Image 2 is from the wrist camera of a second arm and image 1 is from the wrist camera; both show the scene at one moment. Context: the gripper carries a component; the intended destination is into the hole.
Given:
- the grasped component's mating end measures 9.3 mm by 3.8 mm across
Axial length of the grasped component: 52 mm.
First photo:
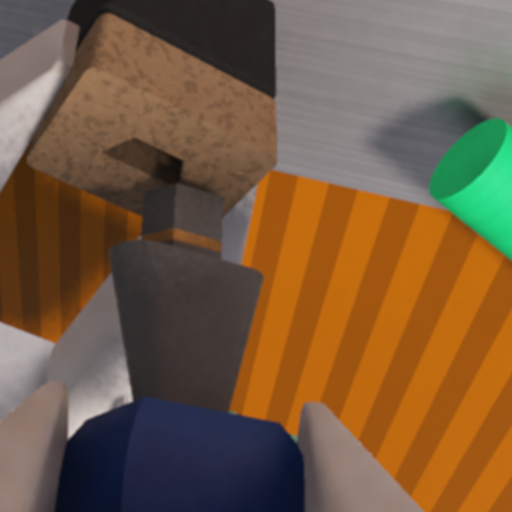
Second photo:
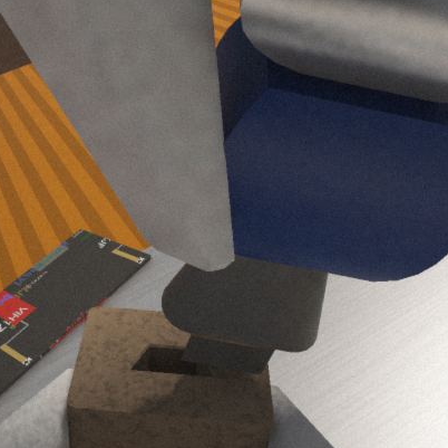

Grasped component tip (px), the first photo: [190, 196]
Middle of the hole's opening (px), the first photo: [149, 161]
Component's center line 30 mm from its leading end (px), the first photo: [177, 492]
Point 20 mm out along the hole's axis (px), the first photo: [127, 317]
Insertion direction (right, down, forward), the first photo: [0.10, -0.71, 0.70]
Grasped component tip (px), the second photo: [220, 353]
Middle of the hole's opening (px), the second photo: [172, 359]
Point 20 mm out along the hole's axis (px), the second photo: [182, 216]
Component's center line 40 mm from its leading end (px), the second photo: [362, 56]
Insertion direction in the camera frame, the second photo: [-0.03, 0.86, 0.51]
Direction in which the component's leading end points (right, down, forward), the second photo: [-0.18, 0.70, 0.69]
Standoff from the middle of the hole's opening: 2 mm
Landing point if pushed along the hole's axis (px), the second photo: [219, 364]
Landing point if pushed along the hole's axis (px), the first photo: [191, 184]
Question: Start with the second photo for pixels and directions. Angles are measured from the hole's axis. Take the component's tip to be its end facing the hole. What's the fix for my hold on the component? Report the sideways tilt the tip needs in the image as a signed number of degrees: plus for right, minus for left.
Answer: 10°
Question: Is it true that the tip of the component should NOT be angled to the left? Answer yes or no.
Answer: yes
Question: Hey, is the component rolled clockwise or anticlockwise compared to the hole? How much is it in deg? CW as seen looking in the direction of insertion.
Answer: 0°
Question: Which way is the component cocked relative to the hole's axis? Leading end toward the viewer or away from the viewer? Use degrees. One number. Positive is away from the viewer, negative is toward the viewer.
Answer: 13
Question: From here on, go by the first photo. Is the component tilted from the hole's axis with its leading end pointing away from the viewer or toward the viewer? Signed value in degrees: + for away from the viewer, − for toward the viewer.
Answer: -16
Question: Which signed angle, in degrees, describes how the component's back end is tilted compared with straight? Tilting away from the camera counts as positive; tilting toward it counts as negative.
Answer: +16°
